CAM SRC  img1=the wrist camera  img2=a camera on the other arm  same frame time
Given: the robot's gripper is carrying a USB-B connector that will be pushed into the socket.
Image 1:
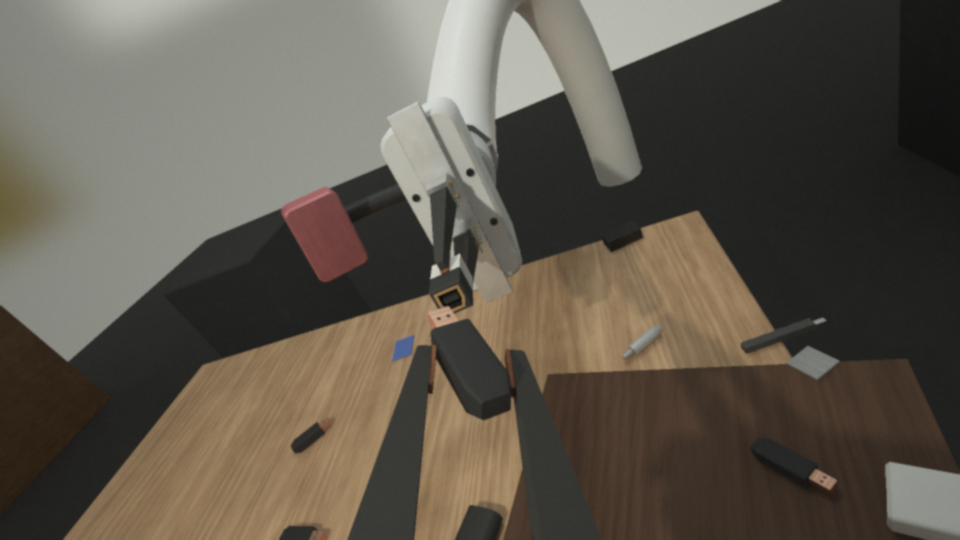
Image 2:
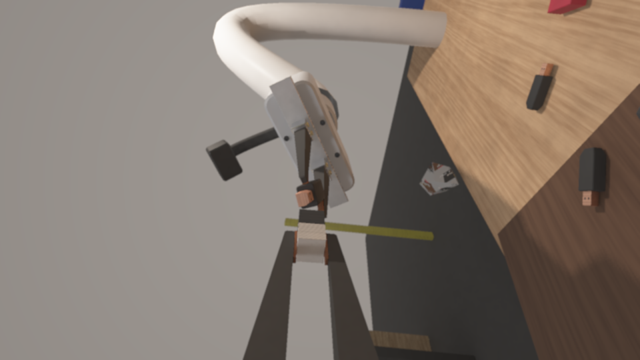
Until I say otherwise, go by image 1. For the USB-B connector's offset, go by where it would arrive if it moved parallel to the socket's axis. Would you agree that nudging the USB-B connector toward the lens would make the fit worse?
Yes
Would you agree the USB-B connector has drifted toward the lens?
Yes
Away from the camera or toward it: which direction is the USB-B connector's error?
Toward the camera.
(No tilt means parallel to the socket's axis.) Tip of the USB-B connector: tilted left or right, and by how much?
Left by 22.9°
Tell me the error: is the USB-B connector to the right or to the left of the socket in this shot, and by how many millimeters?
To the left, 4.3 millimeters
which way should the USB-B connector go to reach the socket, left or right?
right
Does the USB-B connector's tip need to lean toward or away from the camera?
It needs to lean away from the camera.
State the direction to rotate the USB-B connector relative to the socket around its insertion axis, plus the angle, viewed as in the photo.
counterclockwise, 22.3°
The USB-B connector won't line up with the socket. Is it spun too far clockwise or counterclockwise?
It's spun 22.3° too far clockwise.
